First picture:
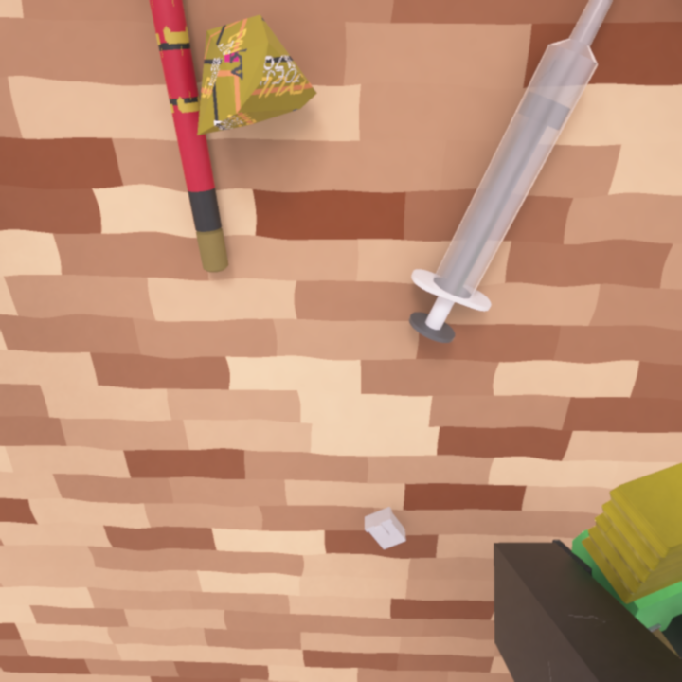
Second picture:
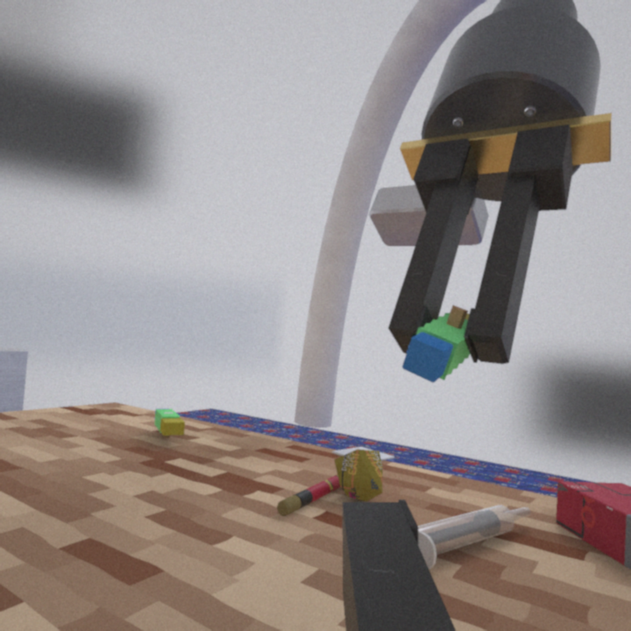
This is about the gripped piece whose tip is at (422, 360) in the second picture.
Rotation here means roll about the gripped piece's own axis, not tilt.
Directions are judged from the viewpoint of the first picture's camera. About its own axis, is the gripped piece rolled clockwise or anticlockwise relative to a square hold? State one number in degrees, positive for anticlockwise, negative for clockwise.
18.8
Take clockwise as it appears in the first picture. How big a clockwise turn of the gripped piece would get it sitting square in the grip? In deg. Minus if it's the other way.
18.8
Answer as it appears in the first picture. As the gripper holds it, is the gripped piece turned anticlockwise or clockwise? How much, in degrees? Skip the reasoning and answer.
anticlockwise, 18.8 deg
